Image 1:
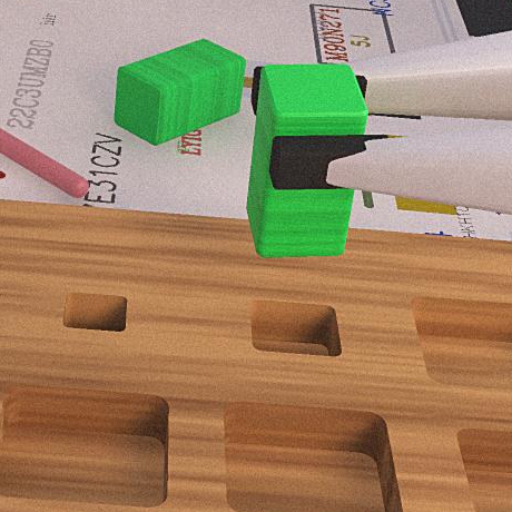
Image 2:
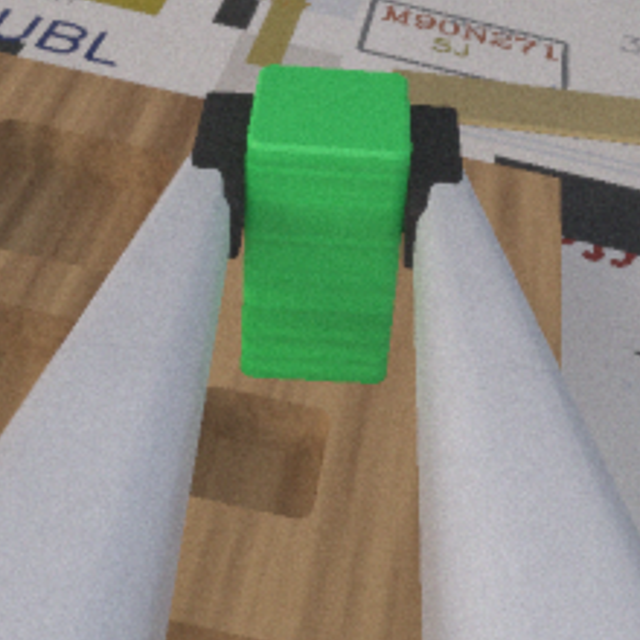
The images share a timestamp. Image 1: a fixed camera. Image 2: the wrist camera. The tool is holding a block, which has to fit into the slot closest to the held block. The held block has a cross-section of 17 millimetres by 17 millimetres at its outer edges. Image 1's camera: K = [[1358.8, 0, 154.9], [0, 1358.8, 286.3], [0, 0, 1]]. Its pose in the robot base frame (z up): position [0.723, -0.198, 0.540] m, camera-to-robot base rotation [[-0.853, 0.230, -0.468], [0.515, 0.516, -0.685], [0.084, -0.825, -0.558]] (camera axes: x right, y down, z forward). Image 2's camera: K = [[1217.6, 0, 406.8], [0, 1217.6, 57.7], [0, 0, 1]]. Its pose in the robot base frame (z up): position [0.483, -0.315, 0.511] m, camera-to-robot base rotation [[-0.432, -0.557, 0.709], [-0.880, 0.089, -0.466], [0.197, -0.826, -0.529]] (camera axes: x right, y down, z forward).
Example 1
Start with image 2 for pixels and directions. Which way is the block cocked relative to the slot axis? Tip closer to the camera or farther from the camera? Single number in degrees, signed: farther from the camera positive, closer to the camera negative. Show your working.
If it were straight, the block would be seen about 45° from end-on
It's seen about 47° from end-on
Its tail end leans 47 - 45 = 2° farther from the camera, so its tip points closer to the camera
So: -2
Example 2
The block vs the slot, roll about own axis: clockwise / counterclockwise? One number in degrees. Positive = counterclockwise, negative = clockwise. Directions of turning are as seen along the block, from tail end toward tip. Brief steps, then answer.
Across its tip, its midline runs from [250, 329] to [381, 336]
Matched to the slot, that would run from [251, 324] to [381, 342]
So it's rolled about 7° counterclockwise
So: +7
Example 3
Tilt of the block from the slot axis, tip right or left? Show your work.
Tip at [316, 333]
30 mm back along its center line: [330, 126]
If it were straight, that would be at [359, 137]
The difference has a component of 30.9 px left
At about 9.2 px/mm, that's 30.9 / 9.2 = 3.4 mm
Its tail end leans asin(3.4 / 30) = 7° that way, so its tip points right
So: Right
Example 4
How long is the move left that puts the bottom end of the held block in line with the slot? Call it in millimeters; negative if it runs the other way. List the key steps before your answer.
Tip at [316, 333], slot at [255, 449]
Gap along the axis ≈ 19.7 mm
Pushed straight in, it lands at [292, 440]
Its miss has a component of 34.6 px right
Scale that way ≈ 7.76 px/mm
Offset = 34.6 / 7.76 = 4.5 mm
So: +4.5
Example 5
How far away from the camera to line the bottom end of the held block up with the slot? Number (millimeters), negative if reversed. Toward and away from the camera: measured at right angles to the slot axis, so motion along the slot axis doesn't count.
-2.6
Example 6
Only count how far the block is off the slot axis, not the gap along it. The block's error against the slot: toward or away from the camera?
Away
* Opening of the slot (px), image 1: [294, 327]
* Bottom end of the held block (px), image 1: [293, 231]
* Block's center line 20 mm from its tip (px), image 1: [305, 146]
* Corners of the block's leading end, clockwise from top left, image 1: [247, 207], [326, 205], [341, 256], [259, 257]
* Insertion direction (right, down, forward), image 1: [-0.08, 0.83, 0.56]
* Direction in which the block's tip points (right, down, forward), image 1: [-0.04, 0.76, 0.65]
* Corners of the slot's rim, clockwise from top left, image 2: [204, 383], [333, 411], [310, 522], [169, 491]
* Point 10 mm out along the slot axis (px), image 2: [265, 396]
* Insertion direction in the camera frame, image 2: [-0.20, 0.83, 0.53]
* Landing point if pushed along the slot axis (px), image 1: [280, 313]
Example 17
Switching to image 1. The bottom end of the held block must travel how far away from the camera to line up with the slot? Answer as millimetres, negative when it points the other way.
-3.9
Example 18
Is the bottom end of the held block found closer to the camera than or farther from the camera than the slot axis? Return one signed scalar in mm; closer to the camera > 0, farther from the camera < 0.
-3.9
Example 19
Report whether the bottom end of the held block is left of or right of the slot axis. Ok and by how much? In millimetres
3.3 mm left
